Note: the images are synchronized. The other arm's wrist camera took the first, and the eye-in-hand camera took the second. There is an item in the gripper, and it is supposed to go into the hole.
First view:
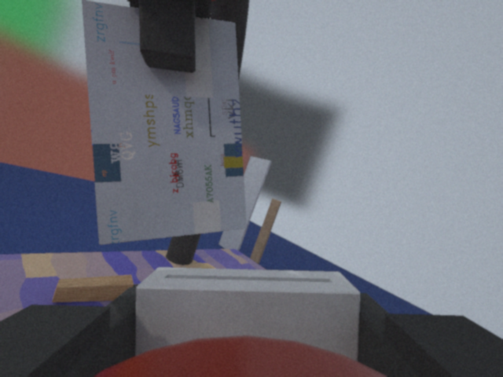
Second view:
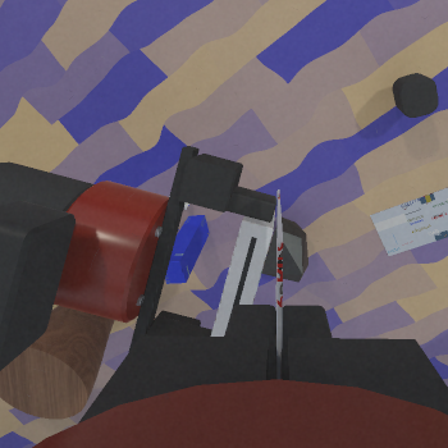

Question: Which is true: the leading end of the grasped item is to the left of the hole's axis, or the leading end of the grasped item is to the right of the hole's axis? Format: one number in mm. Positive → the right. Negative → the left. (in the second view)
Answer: 13.6

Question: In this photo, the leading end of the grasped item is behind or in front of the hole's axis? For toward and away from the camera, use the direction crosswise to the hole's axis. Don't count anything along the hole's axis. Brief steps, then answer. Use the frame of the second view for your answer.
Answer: The second view: tip at (277, 253), hole at (238, 295)
The first view: tip at (179, 235), hole at (248, 278)
Let g be the gap along the axis, d the offset away from the second view's camera, and s the offset to the right in the second view
s ≈ 13.6 mm
In the second view it looks -19.1 mm out along the axis: 0.47 g + 0.88 d - 0.08 s = -19.1
In the first view it looks 14.6 mm out along the axis: 0.91 g + 0.04 d + 0.42 s = 14.6
Solving: g = 10.9 mm, d = -26.3 mm
=> in front

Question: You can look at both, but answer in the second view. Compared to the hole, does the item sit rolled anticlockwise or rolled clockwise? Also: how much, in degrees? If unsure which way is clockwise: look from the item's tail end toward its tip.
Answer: 15 degrees anticlockwise

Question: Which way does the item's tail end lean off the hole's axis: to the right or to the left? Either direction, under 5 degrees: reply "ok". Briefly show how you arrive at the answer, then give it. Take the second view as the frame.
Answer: Tip at (277, 253)
50 mm back along its center line: (277, 309)
If it were straight, that would be at (274, 324)
The difference has a component of 1.0 px to the right
At about 3.74 px/mm, that's 1.0 / 3.74 = 0.3 mm
Its tail end leans asin(0.3 / 50) = 0° that way
=> ok

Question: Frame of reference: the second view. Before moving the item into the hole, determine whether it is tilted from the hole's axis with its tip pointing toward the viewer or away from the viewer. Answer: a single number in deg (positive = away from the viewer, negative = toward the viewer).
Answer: 5

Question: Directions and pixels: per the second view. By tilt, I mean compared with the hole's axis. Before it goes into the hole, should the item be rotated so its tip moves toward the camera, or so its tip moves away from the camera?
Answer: It should be rotated so its tip moves toward the camera.

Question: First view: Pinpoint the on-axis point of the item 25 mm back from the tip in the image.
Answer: (175, 172)

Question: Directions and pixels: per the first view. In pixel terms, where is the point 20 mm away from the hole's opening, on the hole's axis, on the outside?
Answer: (250, 219)

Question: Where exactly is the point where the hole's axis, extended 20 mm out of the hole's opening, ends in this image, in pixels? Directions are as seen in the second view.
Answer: (231, 321)

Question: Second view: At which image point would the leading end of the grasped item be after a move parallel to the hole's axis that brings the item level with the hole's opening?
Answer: (278, 244)

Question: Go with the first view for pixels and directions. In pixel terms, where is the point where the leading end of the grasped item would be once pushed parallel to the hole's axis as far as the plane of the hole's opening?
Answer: (179, 263)

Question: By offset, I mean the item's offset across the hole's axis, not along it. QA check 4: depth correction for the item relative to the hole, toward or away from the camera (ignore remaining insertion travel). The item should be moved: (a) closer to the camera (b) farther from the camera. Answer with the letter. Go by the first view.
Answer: a
